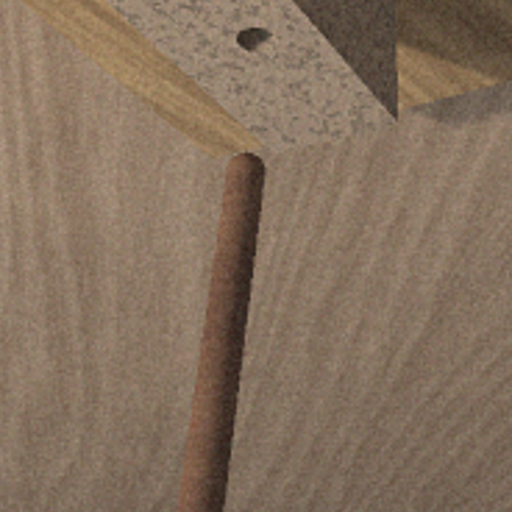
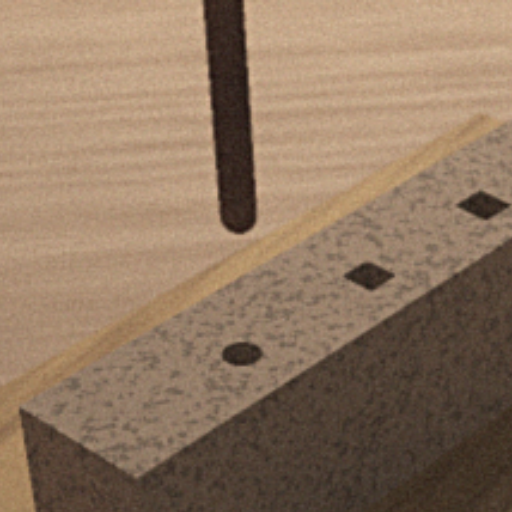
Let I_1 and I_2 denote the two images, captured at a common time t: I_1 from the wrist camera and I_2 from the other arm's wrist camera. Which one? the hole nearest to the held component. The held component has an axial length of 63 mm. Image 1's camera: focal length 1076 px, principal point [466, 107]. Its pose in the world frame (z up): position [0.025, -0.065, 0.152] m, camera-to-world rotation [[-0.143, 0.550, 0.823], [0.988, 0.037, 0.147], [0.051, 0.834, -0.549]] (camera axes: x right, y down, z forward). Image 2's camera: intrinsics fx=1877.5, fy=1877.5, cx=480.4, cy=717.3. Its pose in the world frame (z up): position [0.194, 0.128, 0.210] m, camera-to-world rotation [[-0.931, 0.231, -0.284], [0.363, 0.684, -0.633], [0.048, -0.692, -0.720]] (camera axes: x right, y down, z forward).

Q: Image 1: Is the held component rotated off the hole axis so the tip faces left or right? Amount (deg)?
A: right, 3°
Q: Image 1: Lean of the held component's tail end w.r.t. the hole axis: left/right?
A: left
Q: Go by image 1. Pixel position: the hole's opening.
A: [256, 40]
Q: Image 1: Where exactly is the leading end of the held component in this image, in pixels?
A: [248, 155]
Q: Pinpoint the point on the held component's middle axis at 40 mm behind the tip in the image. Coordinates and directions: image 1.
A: [203, 487]
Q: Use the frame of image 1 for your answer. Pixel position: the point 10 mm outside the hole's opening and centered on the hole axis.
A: [252, 102]
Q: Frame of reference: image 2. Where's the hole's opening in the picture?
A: [241, 354]
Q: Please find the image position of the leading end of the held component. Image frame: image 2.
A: [239, 231]
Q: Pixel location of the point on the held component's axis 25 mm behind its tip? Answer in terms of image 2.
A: [225, 35]
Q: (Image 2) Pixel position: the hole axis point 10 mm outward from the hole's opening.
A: [238, 288]
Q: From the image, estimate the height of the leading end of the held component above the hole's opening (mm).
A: 18 mm
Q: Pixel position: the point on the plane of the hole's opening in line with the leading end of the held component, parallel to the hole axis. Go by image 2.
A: [245, 353]
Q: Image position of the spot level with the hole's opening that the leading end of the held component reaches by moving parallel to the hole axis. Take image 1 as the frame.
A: [256, 37]
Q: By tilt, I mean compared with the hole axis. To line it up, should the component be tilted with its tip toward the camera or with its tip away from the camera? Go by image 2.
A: Tilt it 3° with its tip away from the camera.
